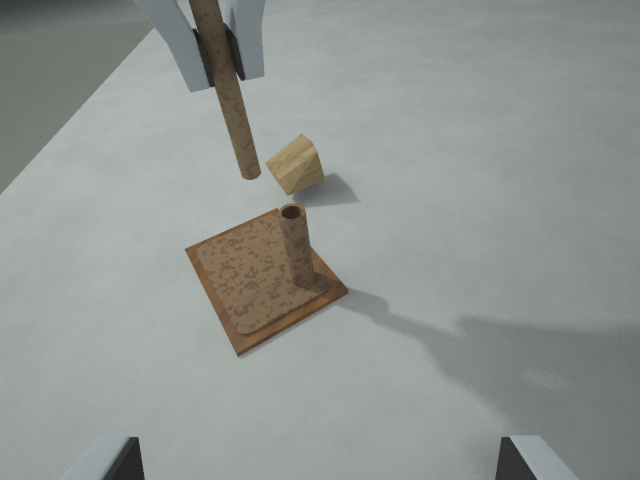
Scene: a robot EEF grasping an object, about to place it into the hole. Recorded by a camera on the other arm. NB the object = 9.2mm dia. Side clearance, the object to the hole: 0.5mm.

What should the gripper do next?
Move the object 14.9 mm to the right and 4.6 mm toward the viewer. Then guide it straight in.
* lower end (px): (251,175)
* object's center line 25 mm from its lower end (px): (238,125)
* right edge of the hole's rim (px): (301,210)
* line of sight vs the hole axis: 50 degrees
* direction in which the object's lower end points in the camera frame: [0.10, 0.70, 0.71]
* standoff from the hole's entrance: 22.7 mm
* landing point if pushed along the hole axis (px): (261,212)
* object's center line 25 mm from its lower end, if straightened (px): (239,125)
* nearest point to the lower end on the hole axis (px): (285,174)
